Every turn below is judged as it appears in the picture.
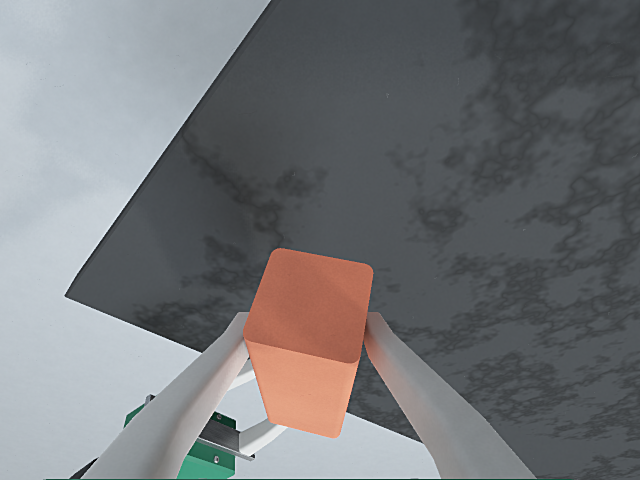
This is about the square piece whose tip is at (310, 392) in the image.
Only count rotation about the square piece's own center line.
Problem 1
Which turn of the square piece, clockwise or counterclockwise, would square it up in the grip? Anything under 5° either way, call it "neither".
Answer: counterclockwise
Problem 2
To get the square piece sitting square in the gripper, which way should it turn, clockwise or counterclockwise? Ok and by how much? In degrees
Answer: counterclockwise, 13°
